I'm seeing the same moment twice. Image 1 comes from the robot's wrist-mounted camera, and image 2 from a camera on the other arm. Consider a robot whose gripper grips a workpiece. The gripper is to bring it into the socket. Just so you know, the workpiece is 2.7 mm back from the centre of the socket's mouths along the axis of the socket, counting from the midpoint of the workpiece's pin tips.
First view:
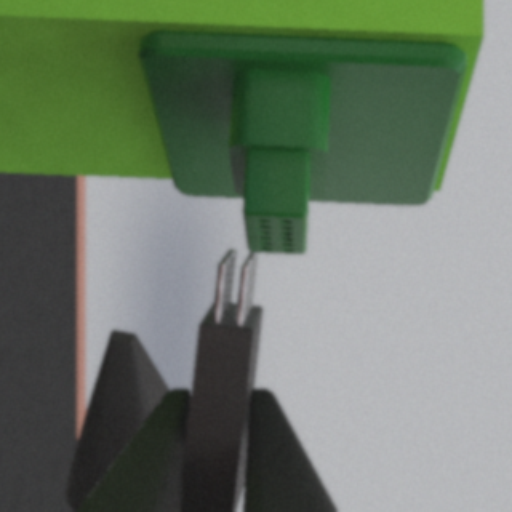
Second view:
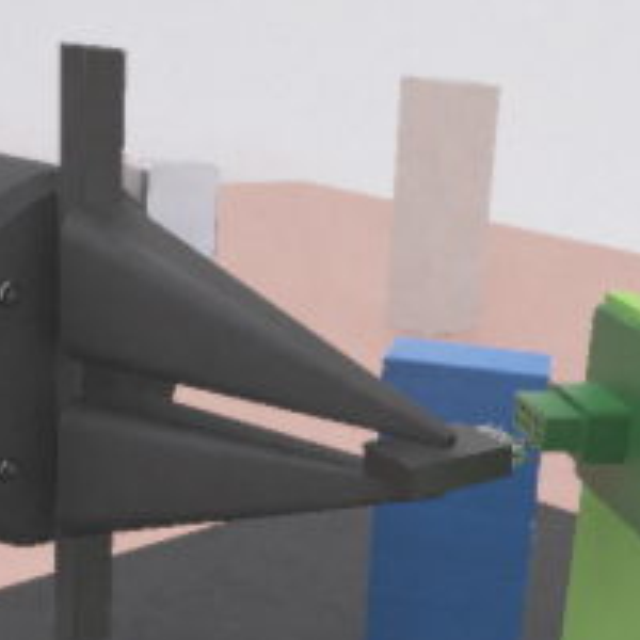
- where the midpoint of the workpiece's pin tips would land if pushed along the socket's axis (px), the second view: [526, 442]
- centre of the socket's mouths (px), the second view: [528, 421]

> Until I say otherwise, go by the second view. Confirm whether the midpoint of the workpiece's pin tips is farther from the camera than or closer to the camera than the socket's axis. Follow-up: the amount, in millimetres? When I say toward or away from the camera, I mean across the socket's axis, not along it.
1 mm farther

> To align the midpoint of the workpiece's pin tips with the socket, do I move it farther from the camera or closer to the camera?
closer

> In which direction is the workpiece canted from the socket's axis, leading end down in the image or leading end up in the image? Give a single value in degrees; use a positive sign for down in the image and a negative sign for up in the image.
-10

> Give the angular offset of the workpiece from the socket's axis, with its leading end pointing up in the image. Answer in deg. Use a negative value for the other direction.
+10
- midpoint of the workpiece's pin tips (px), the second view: [512, 442]
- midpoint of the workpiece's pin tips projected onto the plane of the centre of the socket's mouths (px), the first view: [240, 234]
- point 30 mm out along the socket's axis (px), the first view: [261, 504]
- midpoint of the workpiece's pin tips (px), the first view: [238, 257]
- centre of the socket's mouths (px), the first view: [275, 236]
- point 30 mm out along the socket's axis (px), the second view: [373, 420]
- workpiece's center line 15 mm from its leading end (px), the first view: [224, 386]

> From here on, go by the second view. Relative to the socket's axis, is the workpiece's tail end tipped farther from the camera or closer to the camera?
closer

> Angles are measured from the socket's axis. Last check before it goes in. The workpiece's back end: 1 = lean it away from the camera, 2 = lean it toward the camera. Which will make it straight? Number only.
1
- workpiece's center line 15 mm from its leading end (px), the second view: [449, 456]
